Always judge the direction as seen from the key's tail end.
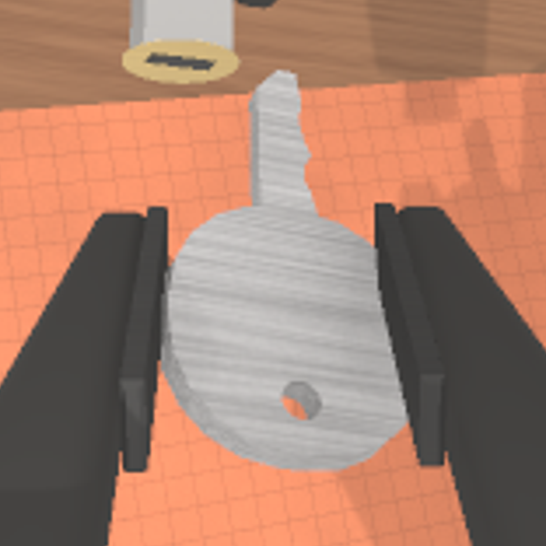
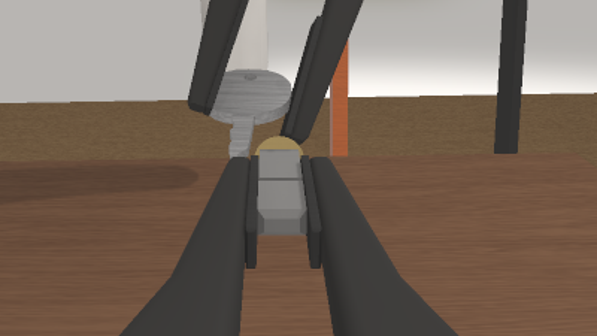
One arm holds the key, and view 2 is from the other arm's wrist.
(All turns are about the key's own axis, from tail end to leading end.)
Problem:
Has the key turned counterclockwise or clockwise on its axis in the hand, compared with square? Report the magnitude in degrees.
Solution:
Clockwise, 20°
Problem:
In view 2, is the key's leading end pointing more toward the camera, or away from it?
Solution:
Toward
